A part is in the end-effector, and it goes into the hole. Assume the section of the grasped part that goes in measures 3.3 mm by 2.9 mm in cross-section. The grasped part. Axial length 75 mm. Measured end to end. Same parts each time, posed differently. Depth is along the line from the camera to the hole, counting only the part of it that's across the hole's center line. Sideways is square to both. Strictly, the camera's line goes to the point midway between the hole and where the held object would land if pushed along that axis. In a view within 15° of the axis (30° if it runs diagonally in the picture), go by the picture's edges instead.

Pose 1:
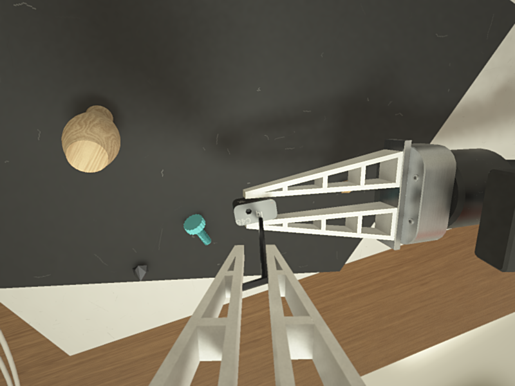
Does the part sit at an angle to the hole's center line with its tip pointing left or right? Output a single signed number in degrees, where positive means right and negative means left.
+7.8

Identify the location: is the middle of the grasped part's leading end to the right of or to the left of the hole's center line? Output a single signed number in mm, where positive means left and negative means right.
-5.4

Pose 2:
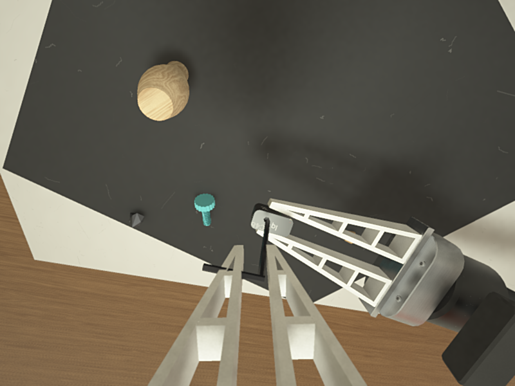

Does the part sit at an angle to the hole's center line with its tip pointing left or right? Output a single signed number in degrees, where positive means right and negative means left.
+5.0

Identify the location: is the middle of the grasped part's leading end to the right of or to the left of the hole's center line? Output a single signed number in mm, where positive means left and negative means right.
-0.7

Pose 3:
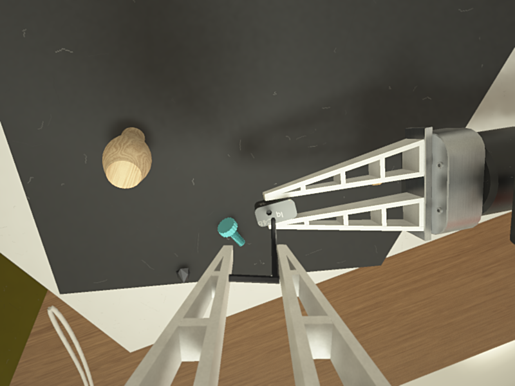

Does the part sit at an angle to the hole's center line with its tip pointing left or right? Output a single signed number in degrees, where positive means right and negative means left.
+4.4

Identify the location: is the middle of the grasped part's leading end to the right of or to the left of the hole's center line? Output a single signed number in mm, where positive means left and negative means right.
-1.7

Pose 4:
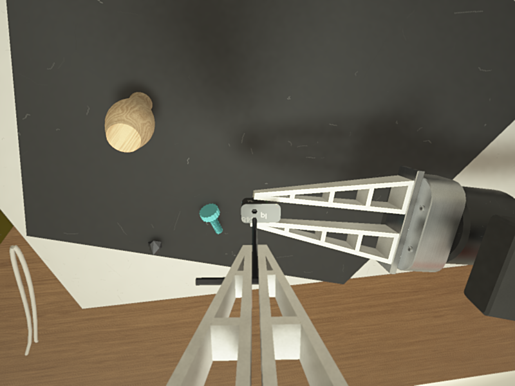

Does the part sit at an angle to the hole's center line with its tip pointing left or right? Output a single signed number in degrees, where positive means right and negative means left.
0.0

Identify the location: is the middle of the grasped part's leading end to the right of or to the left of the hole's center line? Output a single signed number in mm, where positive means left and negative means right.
0.0

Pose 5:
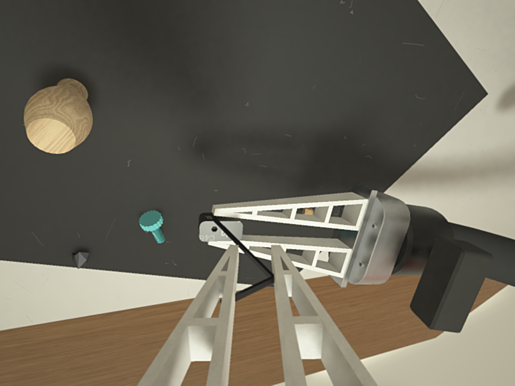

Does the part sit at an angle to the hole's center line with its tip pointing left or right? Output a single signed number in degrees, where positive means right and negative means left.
-15.6

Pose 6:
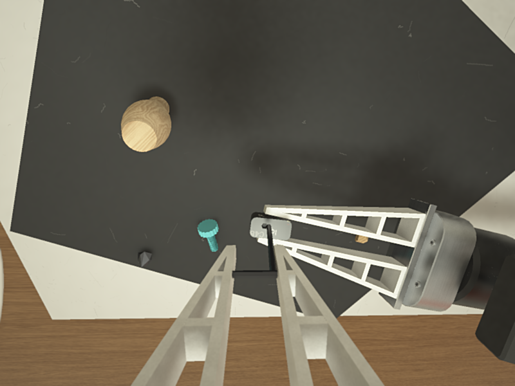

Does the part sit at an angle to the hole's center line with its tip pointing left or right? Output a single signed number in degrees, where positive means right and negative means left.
+2.1

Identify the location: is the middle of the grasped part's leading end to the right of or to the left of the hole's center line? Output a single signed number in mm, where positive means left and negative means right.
-2.9

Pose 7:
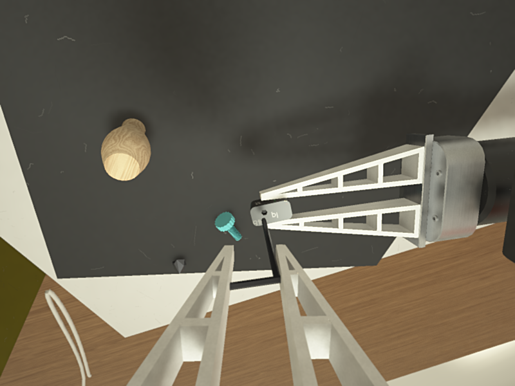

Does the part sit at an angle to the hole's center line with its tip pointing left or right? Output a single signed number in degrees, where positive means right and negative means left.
-2.7

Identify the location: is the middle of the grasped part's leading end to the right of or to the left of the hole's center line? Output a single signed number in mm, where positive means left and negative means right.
+1.0

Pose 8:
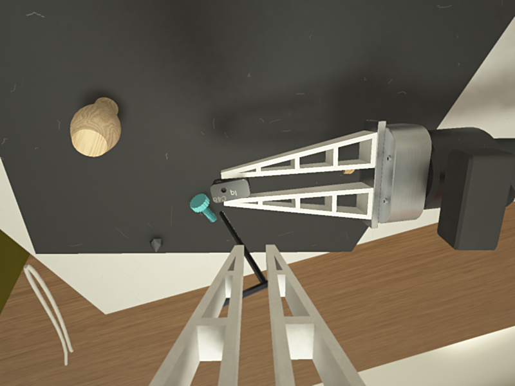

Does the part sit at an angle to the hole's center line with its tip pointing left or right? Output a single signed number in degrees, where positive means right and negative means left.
-21.7

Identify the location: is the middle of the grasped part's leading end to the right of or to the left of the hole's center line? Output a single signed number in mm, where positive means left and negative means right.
-2.8
